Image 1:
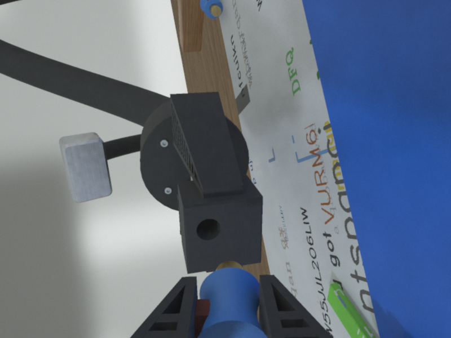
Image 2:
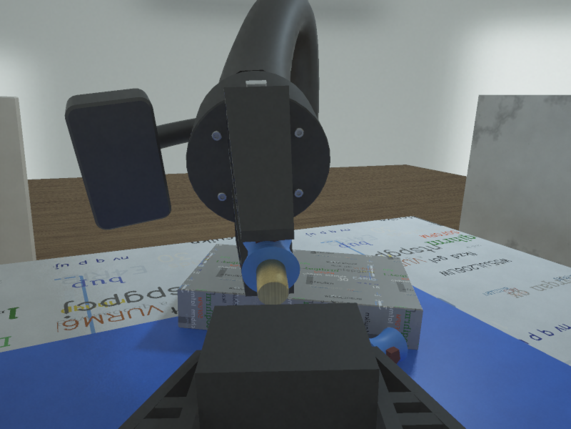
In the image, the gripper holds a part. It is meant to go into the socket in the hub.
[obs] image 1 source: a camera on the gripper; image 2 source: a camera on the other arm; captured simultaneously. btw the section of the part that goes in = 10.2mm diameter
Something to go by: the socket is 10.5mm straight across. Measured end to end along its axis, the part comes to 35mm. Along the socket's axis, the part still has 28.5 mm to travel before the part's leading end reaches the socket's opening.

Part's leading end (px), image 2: [273, 294]
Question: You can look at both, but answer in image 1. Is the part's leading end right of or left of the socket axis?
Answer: Right
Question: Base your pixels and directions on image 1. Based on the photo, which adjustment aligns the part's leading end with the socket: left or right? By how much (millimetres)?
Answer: Left, 2.2 mm
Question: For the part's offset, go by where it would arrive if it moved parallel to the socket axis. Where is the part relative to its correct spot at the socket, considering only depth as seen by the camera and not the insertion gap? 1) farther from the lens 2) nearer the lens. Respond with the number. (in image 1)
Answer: 1
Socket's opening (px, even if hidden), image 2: [267, 339]
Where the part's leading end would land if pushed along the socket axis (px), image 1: [214, 230]
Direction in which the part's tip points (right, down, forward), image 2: [0.09, 0.49, -0.87]
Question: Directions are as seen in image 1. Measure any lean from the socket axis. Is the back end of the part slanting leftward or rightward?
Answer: It slants leftward.
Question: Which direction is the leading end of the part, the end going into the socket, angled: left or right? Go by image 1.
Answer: right
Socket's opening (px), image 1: [208, 229]
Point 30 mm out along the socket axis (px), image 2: [270, 284]
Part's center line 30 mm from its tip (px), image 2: [268, 242]
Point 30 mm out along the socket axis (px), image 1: [223, 274]
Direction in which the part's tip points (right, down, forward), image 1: [-0.01, -0.29, 0.96]
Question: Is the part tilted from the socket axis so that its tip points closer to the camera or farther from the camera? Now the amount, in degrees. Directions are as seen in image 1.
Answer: Farther, 8°
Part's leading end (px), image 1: [229, 272]
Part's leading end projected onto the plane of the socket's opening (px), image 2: [271, 347]
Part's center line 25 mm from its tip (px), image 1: [231, 324]
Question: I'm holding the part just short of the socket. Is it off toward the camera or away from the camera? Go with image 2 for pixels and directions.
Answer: It's off away from the camera.
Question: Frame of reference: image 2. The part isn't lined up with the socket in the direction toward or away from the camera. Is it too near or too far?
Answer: Too far
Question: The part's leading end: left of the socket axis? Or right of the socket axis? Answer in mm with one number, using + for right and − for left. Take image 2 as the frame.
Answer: 1.1
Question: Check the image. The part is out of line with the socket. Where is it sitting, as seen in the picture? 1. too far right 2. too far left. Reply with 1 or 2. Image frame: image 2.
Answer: 1
